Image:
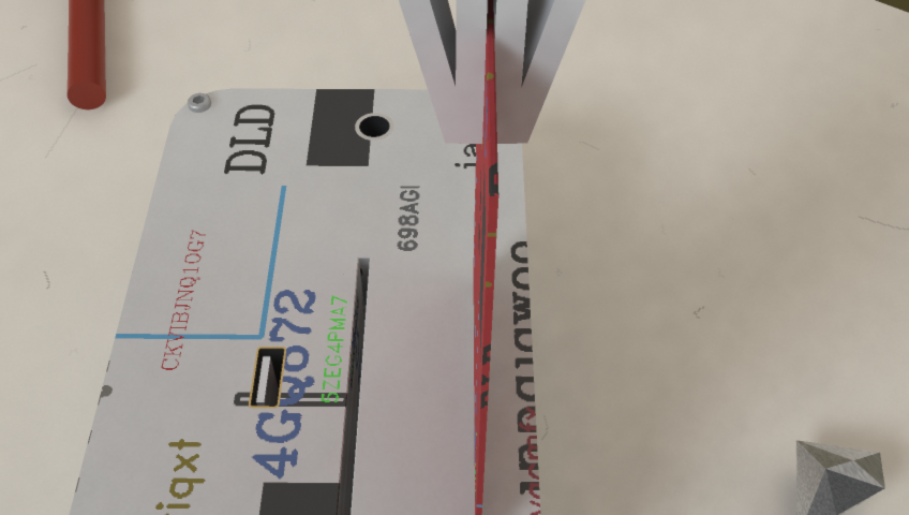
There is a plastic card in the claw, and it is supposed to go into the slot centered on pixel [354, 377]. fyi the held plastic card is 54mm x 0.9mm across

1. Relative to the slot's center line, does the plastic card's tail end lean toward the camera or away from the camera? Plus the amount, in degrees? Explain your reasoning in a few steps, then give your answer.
If it were straight, the plastic card would be seen about 31° from end-on
It's seen about 29° from end-on
Its tail end leans 31 - 29 = 2° toward the camera, so its leading end points away from the camera
=> toward, 2°
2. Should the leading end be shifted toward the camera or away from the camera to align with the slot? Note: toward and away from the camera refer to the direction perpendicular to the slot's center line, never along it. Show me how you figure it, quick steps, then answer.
Leading end at [476, 392], slot at [354, 377]
Gap along the axis ≈ 1.1 mm
Pushed straight in, it lands at [476, 395]
Its miss has a component of 25.5 px toward the camera
Scale that way ≈ 4.8 px/mm
Offset = 25.5 / 4.8 = 5.3 mm
=> away
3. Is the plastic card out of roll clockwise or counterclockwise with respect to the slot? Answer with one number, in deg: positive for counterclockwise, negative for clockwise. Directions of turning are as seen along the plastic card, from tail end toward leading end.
0
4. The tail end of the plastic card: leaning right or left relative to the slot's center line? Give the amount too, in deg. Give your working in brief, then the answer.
Leading end at [476, 392]
50 mm back along its center line: [482, 213]
If it were straight, that would be at [483, 203]
The difference has a component of 2.1 px left
At about 7.24 px/mm, that's 2.1 / 7.24 = 0.3 mm
Its tail end leans asin(0.3 / 50) = 0° that way
=> 0°
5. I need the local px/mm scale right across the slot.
5.6
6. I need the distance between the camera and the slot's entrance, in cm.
18.4 cm
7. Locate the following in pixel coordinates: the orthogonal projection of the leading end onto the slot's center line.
[354, 373]
